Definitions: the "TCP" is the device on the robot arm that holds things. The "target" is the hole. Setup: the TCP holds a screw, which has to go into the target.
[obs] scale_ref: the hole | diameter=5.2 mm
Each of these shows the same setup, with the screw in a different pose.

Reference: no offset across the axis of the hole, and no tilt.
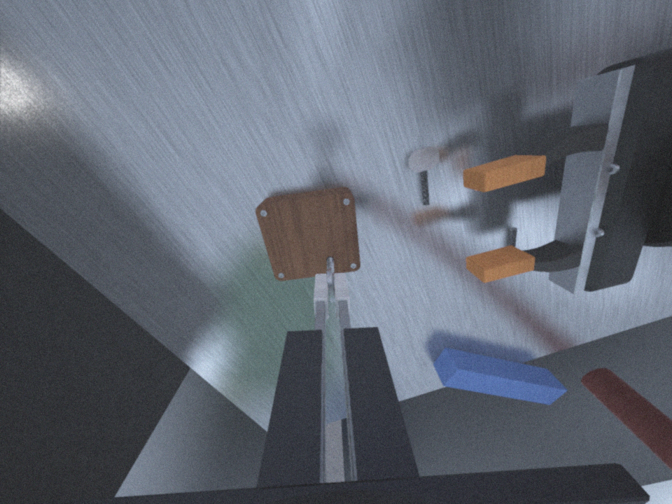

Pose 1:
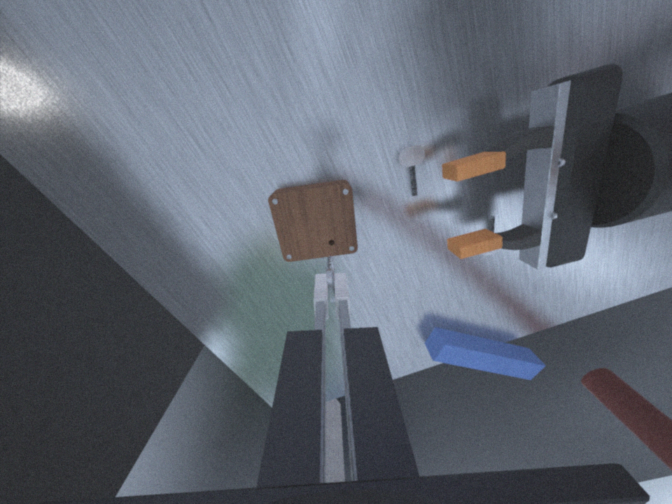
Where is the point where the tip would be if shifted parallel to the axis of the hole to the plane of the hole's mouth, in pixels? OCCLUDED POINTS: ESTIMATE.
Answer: (329, 242)

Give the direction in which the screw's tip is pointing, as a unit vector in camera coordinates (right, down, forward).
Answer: [-0.03, -0.47, 0.88]

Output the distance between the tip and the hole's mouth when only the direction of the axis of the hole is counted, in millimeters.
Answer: 29.9 mm

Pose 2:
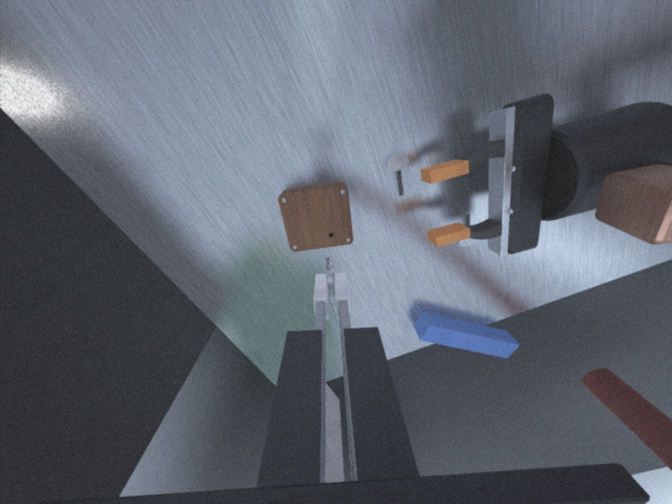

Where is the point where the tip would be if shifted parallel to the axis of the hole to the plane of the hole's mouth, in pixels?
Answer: (327, 228)

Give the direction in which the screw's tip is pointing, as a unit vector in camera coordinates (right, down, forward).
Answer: [-0.06, -0.45, 0.89]

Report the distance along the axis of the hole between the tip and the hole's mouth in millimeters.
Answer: Unclear from this far: probably 53 to 77 mm. A closer look would help.

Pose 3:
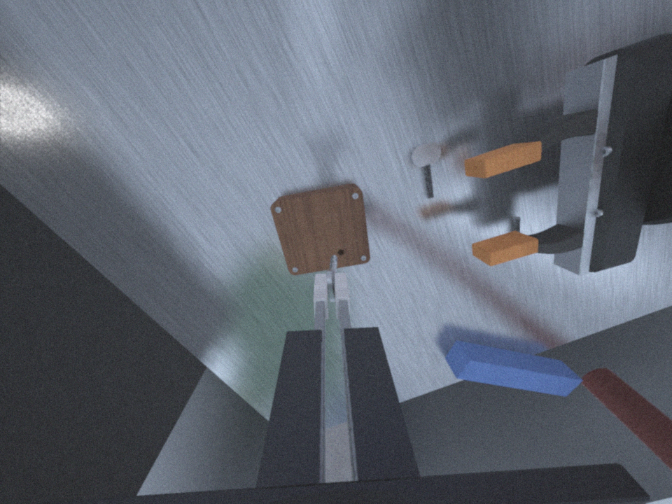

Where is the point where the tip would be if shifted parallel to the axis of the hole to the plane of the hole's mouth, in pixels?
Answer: (333, 252)

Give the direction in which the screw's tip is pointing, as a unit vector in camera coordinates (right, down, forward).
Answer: [0.04, -0.49, 0.87]

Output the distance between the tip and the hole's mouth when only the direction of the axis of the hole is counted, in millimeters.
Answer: 10.1 mm

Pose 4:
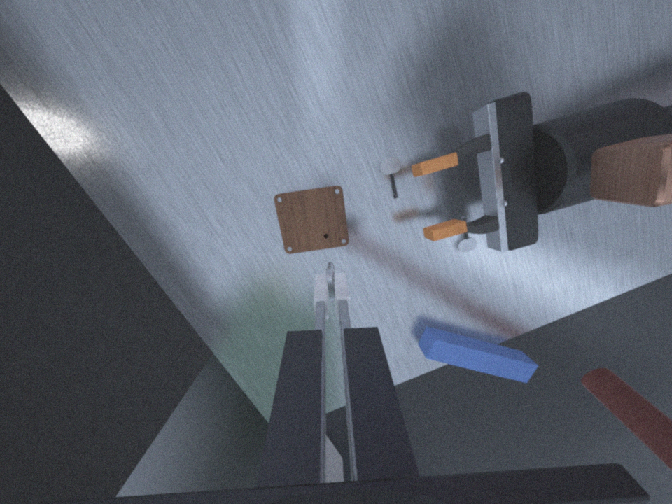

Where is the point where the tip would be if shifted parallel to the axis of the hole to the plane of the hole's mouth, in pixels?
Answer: (329, 243)

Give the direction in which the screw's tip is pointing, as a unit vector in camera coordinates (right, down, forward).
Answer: [-0.03, -0.32, 0.95]

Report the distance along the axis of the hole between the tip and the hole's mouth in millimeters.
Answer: Unclear when looking along the axis: probably 51 to 74 mm. A side view would settle it.

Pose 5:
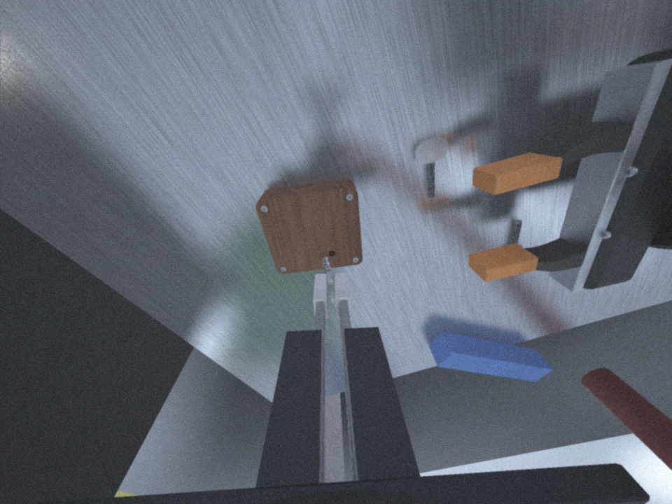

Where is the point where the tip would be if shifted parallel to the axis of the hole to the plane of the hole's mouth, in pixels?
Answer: (325, 257)

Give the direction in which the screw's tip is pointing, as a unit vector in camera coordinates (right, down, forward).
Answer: [-0.14, -0.45, 0.88]

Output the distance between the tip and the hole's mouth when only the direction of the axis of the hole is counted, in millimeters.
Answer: 2.2 mm

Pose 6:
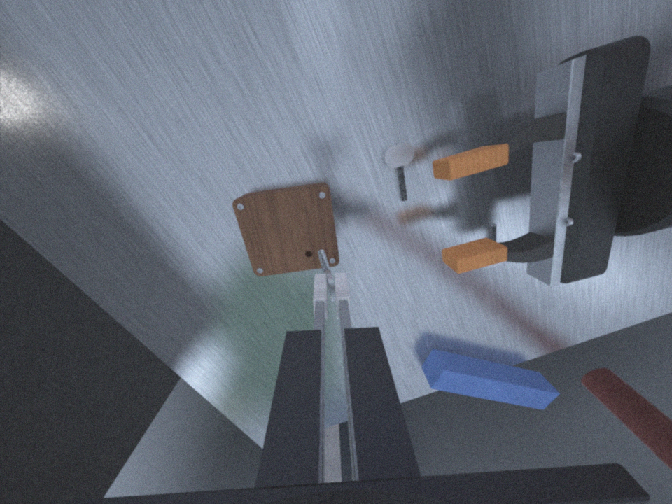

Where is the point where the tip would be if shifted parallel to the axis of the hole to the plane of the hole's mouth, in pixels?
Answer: (321, 249)

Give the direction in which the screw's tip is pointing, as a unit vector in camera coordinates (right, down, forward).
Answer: [-0.22, -0.63, 0.75]

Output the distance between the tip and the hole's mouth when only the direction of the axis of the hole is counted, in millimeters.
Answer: 4.5 mm

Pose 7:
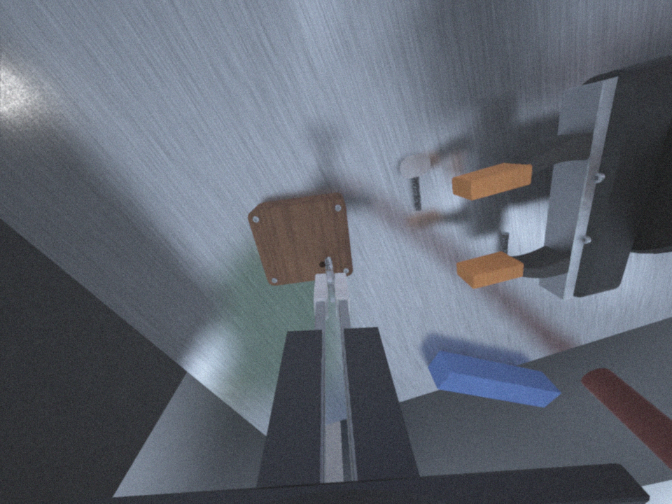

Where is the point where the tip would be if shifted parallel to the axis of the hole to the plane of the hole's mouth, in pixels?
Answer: (328, 259)

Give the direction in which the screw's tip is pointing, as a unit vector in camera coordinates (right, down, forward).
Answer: [-0.08, -0.45, 0.89]

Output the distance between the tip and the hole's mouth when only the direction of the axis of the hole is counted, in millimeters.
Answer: 0.2 mm
